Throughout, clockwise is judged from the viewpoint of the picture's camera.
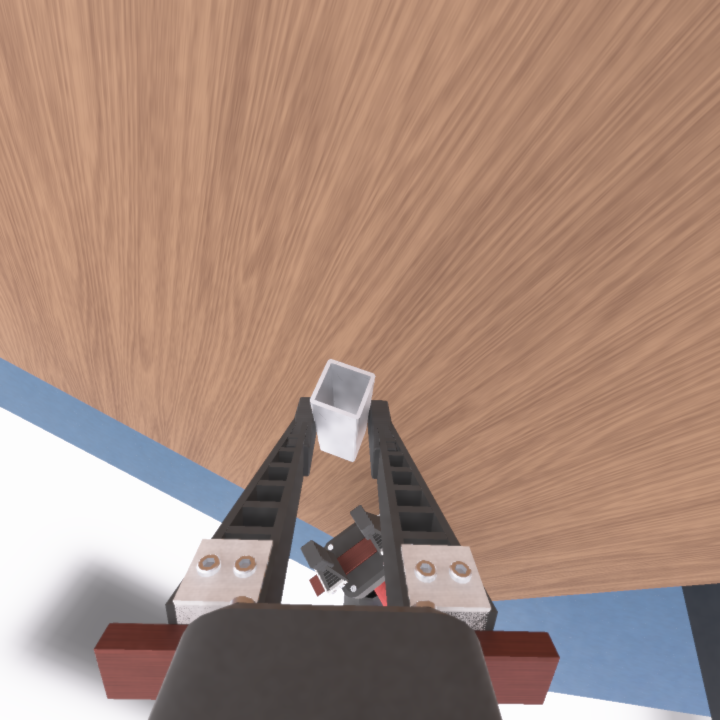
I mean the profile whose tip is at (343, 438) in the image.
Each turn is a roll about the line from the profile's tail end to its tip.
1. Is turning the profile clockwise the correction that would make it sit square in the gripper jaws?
no
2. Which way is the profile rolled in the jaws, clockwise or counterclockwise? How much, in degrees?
clockwise, 19°
